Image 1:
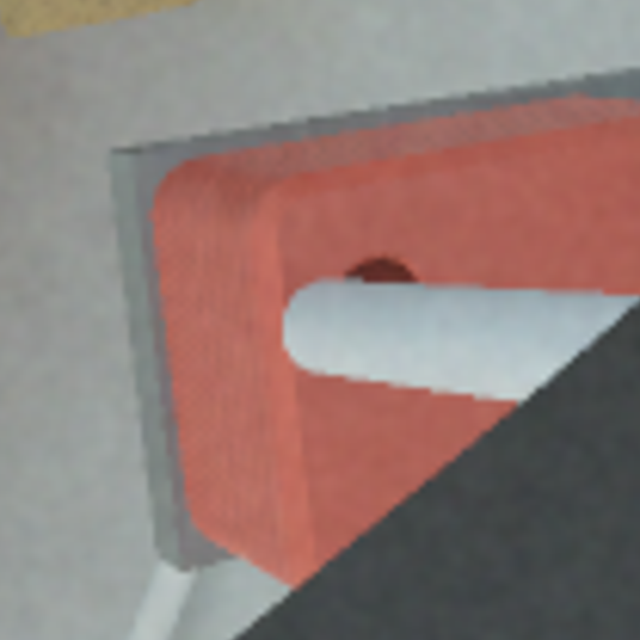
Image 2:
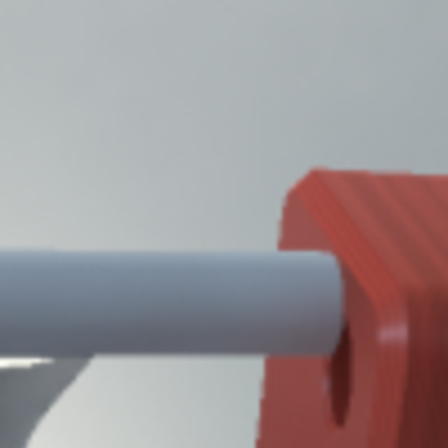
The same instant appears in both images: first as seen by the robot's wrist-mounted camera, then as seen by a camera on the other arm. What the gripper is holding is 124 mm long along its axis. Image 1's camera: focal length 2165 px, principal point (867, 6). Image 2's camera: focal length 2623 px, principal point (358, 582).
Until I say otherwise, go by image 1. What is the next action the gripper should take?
Tilt the gripped pipe's rear end 4 degrees down in the image, pivoting on its tip. Shift the gripped pipe 3.1 mm up in the image and 5.5 mm away from the camera. Then guide it straight in.
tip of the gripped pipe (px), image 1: (327, 326)
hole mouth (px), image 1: (381, 308)
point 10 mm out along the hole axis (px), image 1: (422, 320)
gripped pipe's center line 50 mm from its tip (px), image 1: (566, 349)
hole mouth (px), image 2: (336, 373)
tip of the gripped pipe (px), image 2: (327, 304)
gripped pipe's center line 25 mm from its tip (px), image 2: (44, 303)
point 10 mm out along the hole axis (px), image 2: (225, 369)
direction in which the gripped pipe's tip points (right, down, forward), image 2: [0.95, -0.03, 0.32]
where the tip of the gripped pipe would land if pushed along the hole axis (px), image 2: (344, 304)
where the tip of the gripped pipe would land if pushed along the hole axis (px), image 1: (321, 324)

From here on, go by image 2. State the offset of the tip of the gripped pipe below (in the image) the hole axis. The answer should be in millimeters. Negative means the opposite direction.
-6.0

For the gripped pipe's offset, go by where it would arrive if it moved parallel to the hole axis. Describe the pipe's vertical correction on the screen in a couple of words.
Move it down
